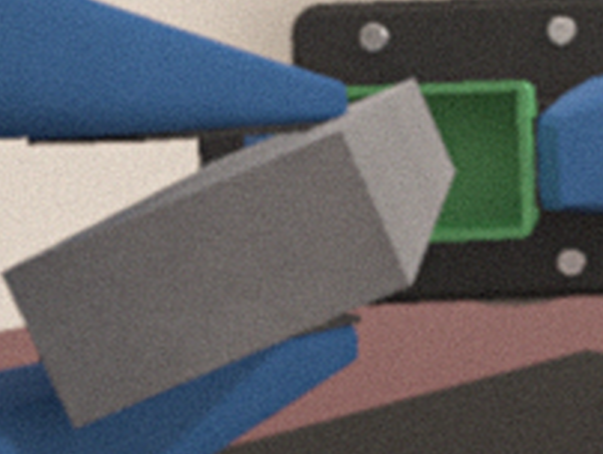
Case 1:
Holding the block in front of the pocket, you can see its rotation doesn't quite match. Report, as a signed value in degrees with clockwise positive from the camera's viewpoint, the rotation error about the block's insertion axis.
-21 degrees
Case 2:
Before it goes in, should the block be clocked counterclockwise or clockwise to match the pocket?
clockwise
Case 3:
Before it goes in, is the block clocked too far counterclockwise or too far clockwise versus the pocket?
counterclockwise
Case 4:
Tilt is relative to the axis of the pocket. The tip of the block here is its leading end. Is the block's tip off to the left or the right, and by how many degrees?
The left, 3°
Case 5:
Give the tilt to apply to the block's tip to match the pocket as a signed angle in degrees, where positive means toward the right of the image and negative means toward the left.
+3°
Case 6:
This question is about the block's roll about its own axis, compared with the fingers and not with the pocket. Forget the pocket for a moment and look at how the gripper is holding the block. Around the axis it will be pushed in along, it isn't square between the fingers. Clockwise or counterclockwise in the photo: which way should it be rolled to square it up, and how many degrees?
clockwise, 21 degrees
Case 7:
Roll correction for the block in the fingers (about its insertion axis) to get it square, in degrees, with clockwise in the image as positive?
21°
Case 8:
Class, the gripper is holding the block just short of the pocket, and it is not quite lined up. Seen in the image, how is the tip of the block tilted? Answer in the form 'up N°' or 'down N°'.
up 3°
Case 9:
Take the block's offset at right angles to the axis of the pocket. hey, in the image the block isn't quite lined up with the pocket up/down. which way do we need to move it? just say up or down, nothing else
down
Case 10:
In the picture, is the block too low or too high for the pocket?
It's too high in the picture.
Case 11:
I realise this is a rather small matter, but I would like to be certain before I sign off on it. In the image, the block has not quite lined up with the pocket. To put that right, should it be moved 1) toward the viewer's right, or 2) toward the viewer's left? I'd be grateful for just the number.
1
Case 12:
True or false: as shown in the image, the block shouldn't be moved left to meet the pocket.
True
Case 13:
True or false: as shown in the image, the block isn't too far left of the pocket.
False
